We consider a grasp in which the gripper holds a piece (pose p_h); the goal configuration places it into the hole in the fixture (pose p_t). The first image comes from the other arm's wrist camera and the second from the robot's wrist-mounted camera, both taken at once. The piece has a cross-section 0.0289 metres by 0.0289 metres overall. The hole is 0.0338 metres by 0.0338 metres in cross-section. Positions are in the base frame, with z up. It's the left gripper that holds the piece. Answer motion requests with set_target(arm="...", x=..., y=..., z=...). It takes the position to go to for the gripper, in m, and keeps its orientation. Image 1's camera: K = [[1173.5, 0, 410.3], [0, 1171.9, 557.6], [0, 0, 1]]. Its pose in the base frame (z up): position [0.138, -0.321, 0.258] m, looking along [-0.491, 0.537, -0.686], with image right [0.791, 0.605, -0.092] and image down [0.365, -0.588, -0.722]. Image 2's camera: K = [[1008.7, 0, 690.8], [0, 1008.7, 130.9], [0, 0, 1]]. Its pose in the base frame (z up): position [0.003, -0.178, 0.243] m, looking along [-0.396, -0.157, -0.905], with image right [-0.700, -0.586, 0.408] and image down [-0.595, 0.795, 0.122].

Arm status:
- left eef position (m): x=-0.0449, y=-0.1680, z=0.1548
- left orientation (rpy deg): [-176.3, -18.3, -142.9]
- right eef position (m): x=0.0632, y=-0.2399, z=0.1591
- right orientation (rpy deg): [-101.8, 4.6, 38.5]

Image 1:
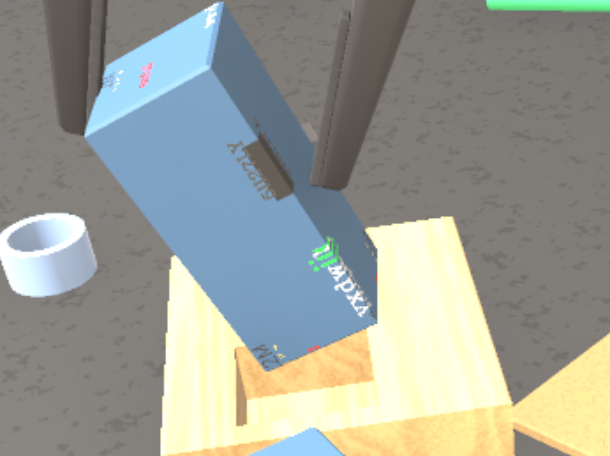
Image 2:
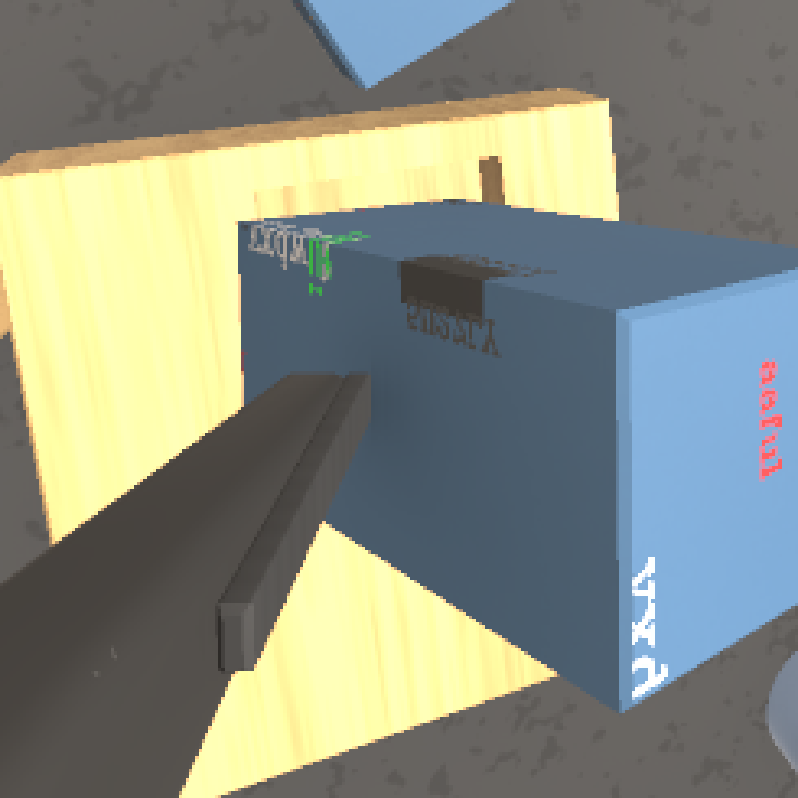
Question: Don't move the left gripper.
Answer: set_target(arm="left", x=-0.0449, y=-0.1680, z=0.1548)
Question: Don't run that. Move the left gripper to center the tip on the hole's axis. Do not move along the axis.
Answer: set_target(arm="left", x=-0.0511, y=-0.1720, z=0.1548)
